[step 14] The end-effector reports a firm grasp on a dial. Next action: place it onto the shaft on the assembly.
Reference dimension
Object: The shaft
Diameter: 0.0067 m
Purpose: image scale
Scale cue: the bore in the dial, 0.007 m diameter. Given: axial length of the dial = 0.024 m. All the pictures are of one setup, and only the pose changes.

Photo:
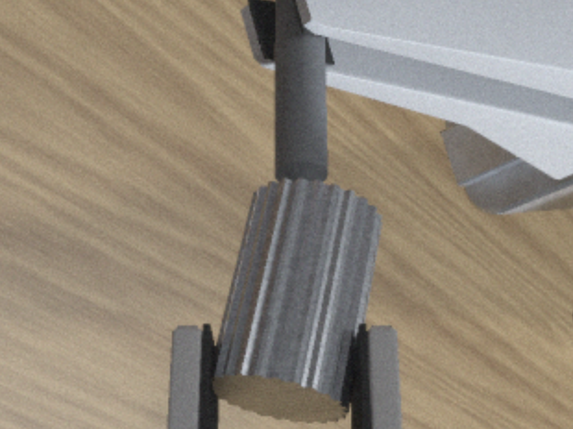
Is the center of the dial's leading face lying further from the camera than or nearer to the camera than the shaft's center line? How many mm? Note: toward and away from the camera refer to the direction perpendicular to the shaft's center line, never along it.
0 mm
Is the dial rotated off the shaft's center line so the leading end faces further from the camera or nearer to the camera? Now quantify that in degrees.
0°

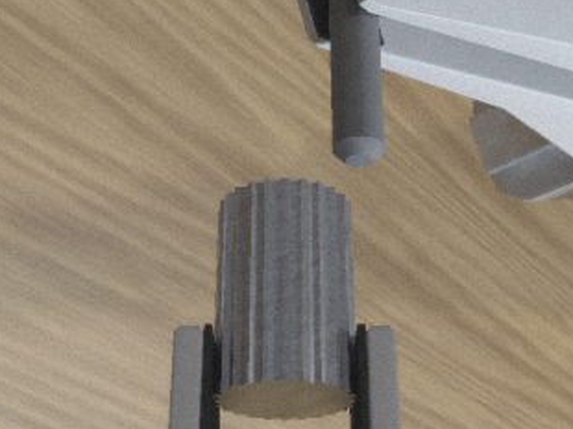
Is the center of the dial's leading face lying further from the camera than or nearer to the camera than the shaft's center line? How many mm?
2 mm nearer
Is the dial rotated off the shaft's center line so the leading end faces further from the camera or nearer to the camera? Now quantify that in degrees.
0°

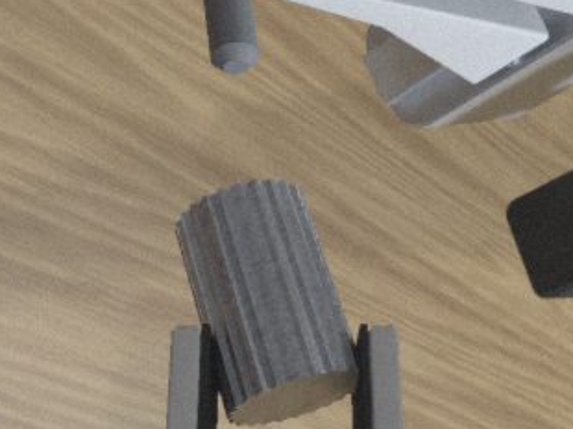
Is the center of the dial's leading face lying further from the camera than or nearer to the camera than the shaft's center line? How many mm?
4 mm nearer
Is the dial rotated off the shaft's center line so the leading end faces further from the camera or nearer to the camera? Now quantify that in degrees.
1° nearer

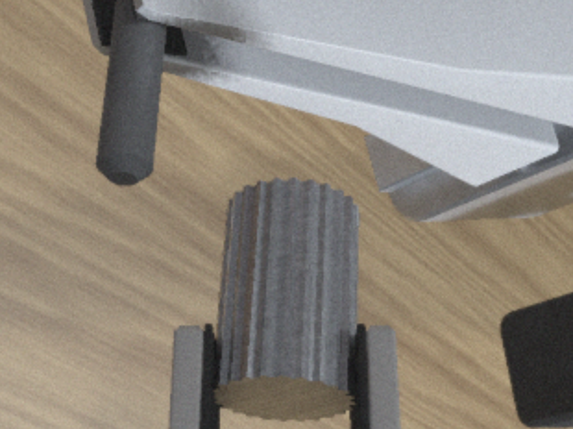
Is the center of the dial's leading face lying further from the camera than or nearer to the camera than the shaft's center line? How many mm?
4 mm further
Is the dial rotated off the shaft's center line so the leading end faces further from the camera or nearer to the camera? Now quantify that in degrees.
1° further

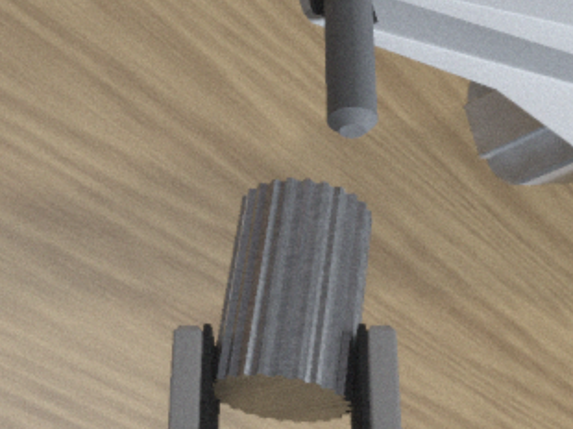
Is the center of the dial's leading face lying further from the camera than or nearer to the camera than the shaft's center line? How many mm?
3 mm nearer
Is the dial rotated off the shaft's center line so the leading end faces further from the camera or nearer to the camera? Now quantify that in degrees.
2° further

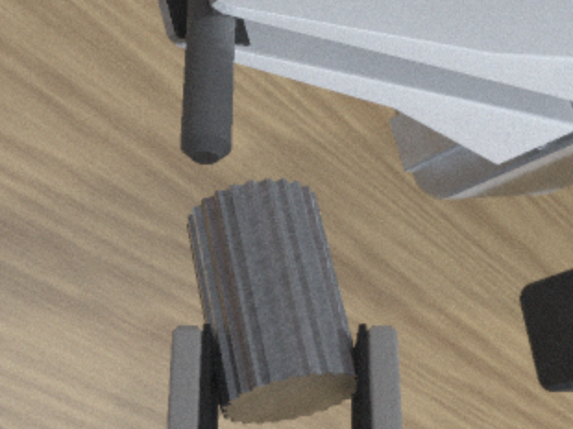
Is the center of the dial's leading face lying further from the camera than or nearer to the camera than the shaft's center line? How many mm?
4 mm nearer
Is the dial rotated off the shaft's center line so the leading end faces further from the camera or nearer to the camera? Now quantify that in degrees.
2° further

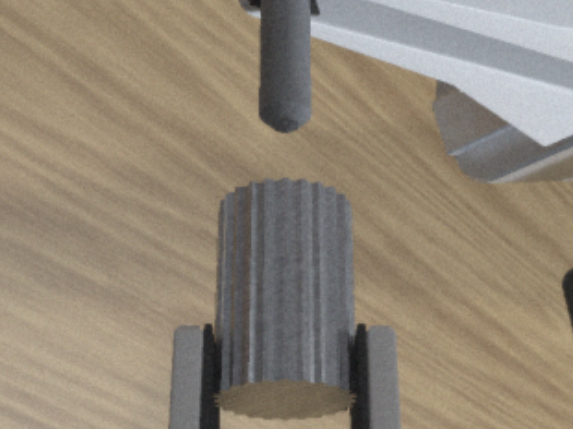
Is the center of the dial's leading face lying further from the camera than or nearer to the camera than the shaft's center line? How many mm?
0 mm
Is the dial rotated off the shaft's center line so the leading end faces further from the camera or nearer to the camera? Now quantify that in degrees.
0°
